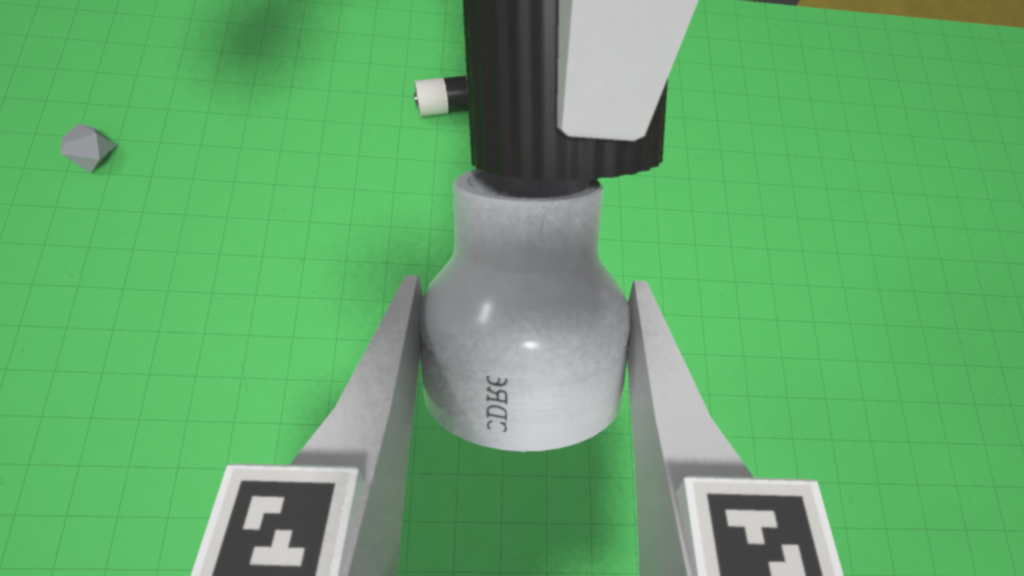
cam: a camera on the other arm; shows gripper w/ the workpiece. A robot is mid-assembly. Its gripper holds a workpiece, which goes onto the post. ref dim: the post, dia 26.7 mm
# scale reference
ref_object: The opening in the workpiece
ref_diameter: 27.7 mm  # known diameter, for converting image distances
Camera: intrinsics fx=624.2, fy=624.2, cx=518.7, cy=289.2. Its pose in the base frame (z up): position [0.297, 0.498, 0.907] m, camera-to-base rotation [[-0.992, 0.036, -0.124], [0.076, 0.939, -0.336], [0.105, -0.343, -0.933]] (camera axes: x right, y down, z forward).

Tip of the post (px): (528, 181)
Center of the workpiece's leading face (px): (565, 159)
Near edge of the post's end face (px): (525, 201)
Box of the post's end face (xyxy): [456, 164, 600, 201]
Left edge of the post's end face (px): (456, 179)
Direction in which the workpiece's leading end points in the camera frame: [0.02, 0.92, 0.38]
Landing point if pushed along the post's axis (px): (564, 179)
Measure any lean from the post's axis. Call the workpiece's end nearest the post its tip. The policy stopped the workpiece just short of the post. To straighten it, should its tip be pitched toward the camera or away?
Its tip should be pitched away from the camera.
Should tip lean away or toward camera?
away
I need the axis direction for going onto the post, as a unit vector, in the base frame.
[0.00, 0.72, -0.70]
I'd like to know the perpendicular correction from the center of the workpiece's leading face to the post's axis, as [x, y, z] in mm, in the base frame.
[6.8, 0.4, 0.4]
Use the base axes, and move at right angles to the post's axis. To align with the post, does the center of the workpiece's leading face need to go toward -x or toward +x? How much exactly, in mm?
+x, 6.8 mm
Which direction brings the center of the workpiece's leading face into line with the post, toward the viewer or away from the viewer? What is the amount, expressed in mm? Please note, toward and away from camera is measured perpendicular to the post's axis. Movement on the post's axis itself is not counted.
Toward, 1.8 mm
